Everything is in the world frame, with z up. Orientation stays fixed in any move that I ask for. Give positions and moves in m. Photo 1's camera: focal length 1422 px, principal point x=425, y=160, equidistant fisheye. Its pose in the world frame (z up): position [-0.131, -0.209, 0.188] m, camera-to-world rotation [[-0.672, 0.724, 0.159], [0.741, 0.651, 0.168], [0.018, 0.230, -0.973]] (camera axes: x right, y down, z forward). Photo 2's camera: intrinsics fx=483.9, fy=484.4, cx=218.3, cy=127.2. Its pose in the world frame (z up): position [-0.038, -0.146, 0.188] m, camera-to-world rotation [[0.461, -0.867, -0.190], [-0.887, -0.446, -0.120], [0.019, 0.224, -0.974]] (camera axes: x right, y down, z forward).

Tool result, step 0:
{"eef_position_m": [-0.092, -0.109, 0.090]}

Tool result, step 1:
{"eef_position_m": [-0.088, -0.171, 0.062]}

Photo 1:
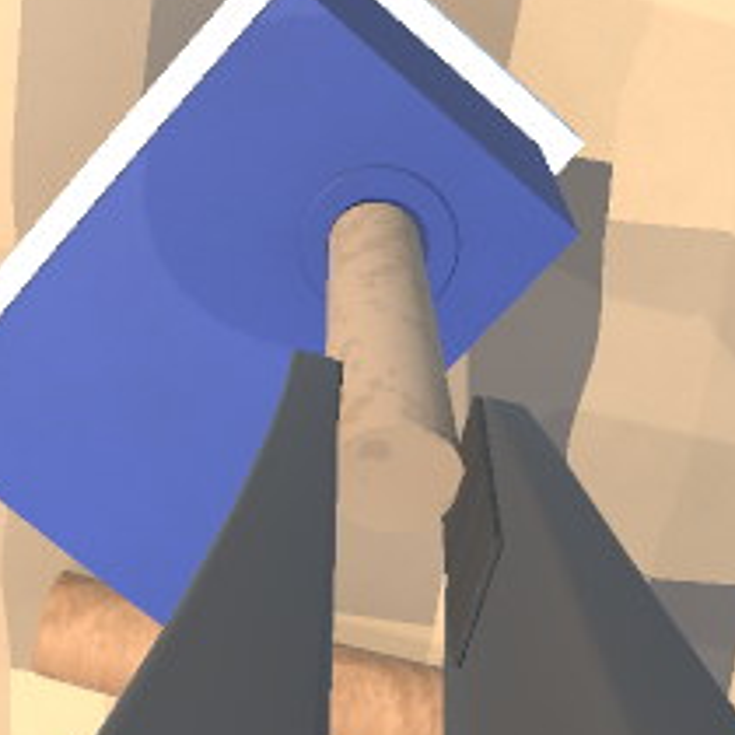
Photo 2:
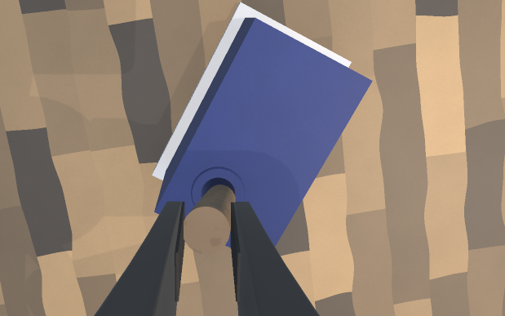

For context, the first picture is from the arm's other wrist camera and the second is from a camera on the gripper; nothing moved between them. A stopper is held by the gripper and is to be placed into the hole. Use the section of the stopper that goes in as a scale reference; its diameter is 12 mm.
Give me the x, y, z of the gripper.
[-0.088, -0.171, 0.062]
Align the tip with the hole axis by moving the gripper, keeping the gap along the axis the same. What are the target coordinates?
[-0.087, -0.170, 0.062]
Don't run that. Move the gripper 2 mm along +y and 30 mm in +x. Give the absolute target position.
[-0.058, -0.169, 0.062]
